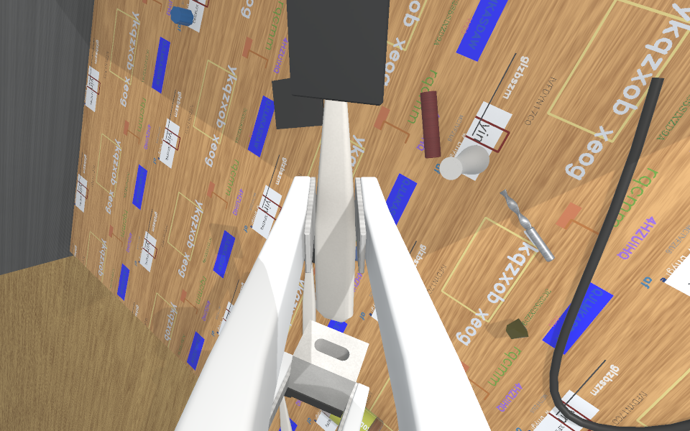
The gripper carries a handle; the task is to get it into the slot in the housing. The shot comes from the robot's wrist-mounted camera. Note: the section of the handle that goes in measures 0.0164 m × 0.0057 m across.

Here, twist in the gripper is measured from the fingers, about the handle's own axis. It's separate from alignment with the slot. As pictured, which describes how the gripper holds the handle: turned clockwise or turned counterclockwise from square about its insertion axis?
It's held turned clockwise from square.

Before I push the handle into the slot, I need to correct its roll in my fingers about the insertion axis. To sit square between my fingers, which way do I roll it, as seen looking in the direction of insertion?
Counterclockwise

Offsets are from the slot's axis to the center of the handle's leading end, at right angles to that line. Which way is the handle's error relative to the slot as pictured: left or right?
Left

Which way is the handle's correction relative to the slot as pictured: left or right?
Right

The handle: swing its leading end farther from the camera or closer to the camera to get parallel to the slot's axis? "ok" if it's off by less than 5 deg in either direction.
Farther

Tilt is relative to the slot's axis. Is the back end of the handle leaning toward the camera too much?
No

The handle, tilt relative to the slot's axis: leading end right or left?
Right

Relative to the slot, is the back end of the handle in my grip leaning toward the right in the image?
No
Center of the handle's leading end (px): (334, 317)
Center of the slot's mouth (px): (331, 349)
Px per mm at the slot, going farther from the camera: 2.0
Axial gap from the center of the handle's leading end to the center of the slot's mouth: 27.4 mm
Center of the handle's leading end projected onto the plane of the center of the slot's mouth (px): (326, 347)
